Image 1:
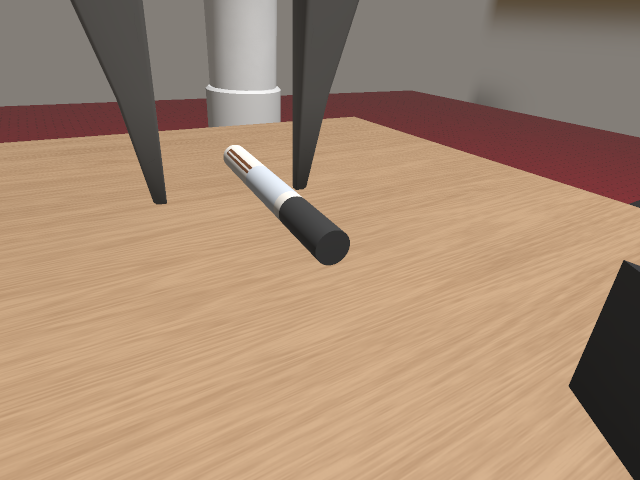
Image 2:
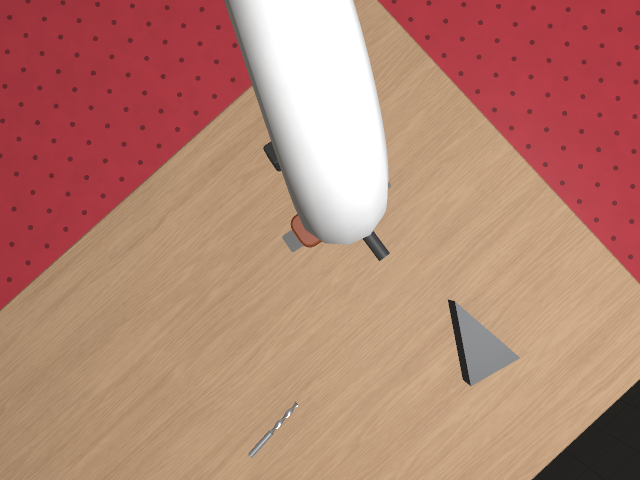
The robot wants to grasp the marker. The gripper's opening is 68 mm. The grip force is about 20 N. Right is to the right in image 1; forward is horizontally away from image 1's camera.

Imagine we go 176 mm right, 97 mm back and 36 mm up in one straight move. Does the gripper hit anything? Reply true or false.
false
